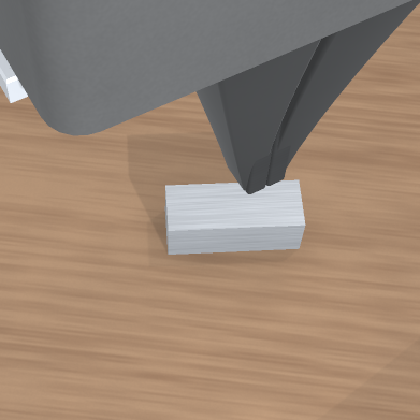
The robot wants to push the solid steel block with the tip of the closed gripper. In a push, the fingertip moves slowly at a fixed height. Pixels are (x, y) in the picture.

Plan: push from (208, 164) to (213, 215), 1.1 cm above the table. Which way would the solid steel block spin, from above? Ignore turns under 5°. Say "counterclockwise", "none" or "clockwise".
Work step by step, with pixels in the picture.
In the picture, it goes mostly down.
The center of mass is at (233, 217).
The push's line passes left of the center of mass.
Pushing down, left of the center of mass, turns it counterclockwise.
Answer: counterclockwise
